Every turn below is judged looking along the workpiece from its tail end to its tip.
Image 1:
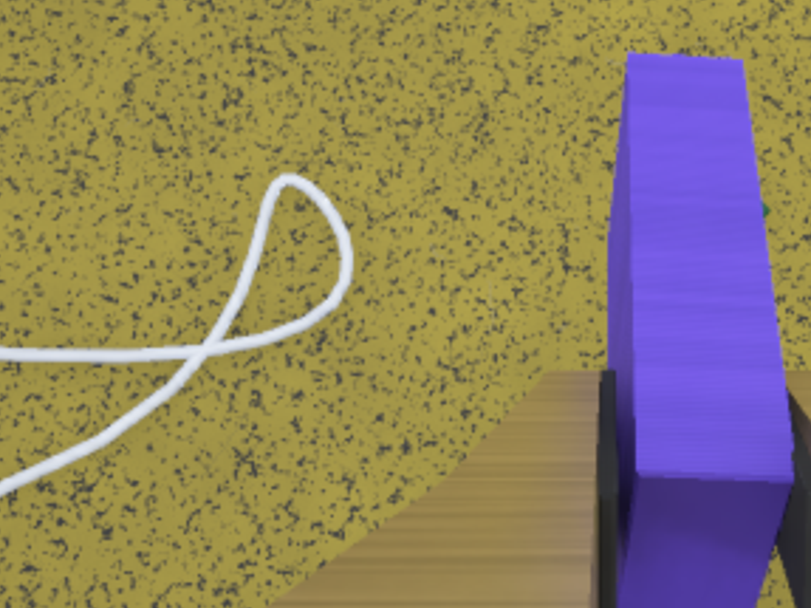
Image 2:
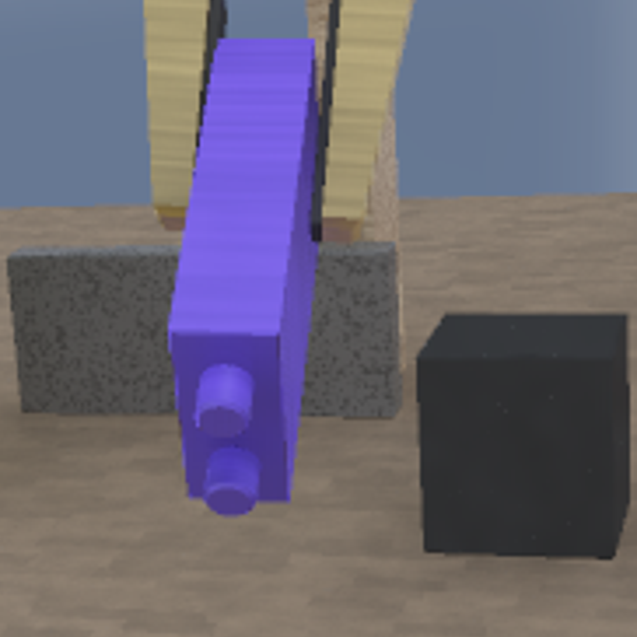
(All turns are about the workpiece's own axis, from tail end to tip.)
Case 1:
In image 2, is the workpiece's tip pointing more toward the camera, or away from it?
toward
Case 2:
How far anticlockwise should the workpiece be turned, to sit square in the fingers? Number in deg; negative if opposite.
4
